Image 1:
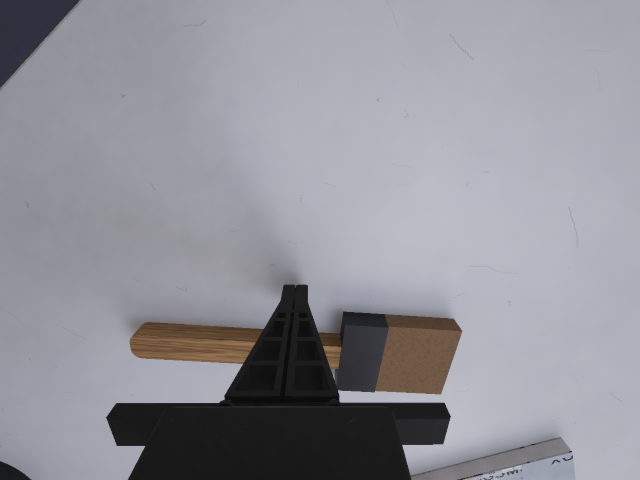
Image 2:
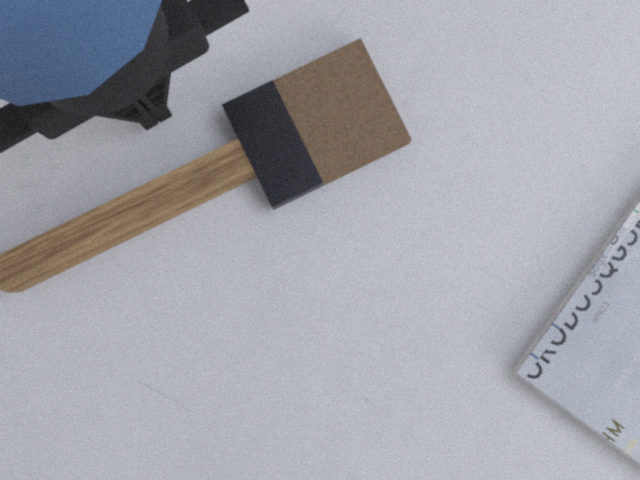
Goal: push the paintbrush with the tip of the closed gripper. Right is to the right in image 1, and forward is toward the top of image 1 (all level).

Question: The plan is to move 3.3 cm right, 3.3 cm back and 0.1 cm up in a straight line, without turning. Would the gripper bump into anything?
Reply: Yes.
